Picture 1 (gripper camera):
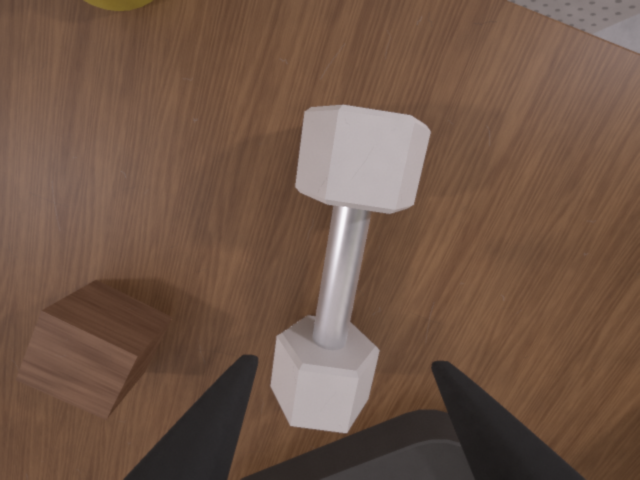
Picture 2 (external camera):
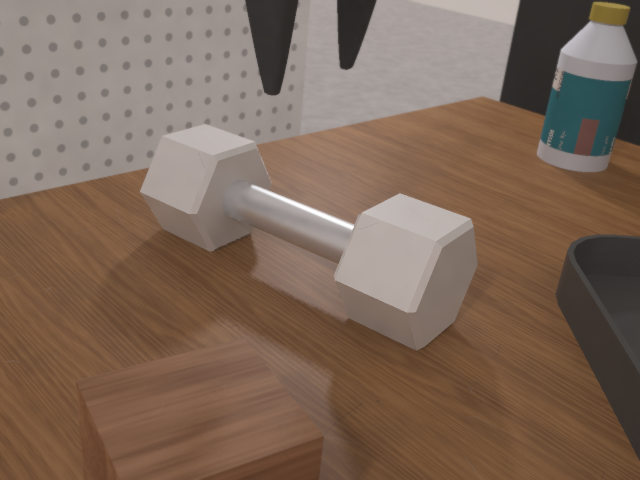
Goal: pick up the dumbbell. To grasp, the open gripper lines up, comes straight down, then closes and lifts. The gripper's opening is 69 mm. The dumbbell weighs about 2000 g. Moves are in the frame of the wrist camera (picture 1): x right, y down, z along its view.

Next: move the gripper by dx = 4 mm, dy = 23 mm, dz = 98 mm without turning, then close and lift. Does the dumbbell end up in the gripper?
No.
